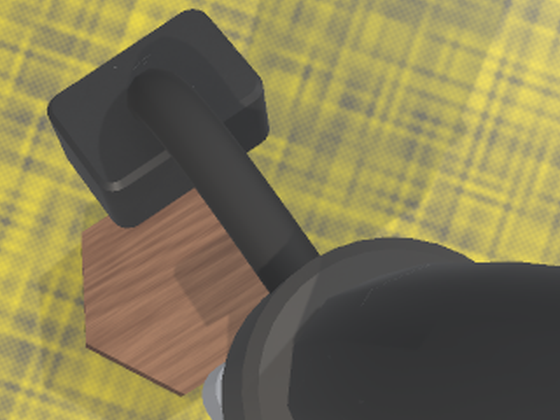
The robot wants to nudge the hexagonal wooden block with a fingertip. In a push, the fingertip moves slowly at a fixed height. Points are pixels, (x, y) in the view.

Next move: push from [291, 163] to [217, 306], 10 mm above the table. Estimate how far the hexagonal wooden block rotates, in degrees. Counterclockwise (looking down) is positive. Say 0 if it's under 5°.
-36
